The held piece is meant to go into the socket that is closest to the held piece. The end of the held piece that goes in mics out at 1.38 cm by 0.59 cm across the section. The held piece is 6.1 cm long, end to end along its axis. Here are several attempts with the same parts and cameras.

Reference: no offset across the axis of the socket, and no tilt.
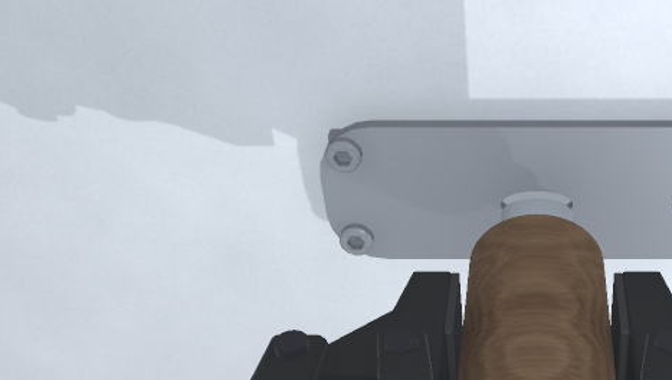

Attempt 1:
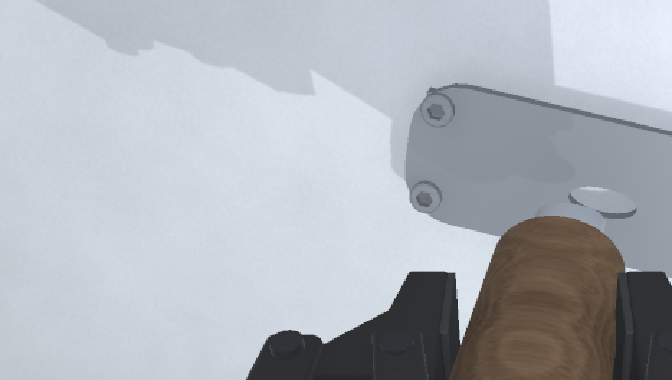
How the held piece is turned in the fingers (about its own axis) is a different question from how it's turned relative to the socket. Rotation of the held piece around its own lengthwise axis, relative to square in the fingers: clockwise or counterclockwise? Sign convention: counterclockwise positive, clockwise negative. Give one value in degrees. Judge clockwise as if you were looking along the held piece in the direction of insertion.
-4
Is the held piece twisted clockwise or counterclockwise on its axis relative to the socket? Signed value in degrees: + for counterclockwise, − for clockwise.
6
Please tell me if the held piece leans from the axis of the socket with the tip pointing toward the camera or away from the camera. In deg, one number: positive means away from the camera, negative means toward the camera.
-8
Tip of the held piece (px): (571,215)
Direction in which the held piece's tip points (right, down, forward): [0.16, -0.58, 0.80]

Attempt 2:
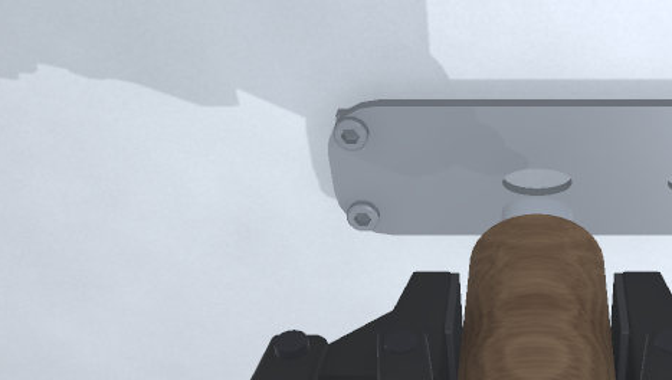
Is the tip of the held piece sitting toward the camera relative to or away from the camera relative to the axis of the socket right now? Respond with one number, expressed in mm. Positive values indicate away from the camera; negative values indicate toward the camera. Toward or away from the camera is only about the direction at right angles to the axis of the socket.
0.0
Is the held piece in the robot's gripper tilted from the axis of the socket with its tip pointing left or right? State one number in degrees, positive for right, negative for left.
0
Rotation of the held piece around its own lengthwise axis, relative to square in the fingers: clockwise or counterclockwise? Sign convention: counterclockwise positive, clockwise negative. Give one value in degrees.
0
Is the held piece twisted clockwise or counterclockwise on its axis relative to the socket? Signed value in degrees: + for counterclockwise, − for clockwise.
0
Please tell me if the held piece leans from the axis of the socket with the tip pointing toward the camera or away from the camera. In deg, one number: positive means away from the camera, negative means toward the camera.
0
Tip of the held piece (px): (537,209)
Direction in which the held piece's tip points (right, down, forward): [0.00, -0.61, 0.79]
